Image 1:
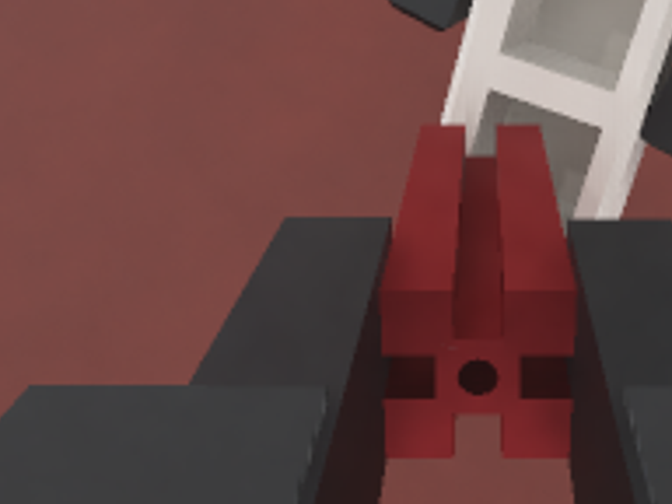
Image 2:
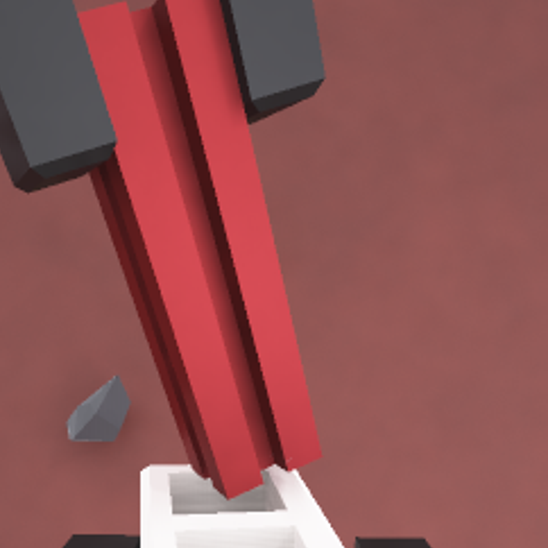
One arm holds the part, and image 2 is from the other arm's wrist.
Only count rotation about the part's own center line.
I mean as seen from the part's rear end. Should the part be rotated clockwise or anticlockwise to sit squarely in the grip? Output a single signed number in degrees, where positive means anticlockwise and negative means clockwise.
0

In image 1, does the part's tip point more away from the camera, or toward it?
Away

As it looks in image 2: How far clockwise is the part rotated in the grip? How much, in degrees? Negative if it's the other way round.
0

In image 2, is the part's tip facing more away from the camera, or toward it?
Away
